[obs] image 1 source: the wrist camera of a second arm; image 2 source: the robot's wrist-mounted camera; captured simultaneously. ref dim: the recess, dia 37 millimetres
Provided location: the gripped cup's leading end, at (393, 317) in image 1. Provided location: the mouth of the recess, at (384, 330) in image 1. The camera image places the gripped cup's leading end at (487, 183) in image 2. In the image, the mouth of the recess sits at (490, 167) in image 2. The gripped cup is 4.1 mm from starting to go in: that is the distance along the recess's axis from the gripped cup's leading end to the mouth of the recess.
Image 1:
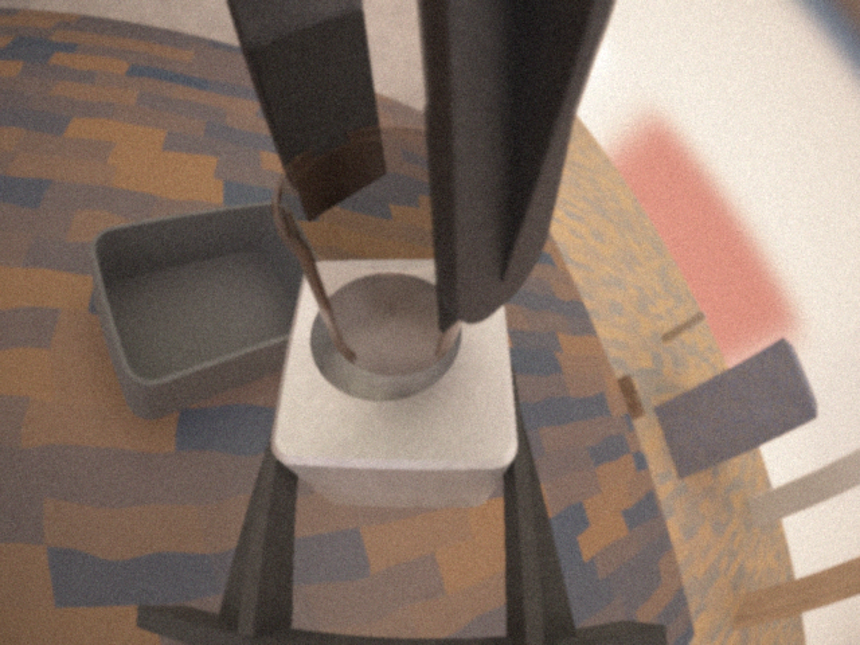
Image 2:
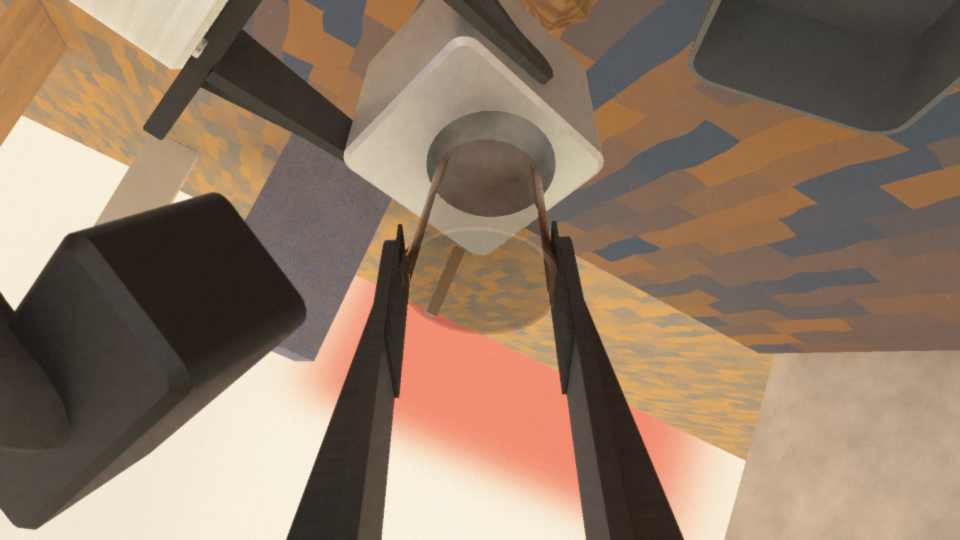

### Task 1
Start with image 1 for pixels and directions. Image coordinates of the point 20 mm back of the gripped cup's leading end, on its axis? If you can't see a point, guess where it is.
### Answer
(392, 258)

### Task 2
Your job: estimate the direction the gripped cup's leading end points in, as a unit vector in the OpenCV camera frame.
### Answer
[-0.07, 0.54, 0.84]

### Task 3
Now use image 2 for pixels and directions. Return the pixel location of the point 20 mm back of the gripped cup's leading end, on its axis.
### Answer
(483, 232)

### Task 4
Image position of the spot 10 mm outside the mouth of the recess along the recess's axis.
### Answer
(490, 189)

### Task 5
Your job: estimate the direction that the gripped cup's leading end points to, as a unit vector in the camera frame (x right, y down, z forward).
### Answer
[0.06, -0.74, 0.67]

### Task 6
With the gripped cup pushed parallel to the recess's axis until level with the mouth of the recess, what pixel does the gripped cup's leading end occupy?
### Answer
(487, 174)

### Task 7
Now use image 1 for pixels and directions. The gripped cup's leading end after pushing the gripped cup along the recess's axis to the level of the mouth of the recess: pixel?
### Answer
(395, 326)
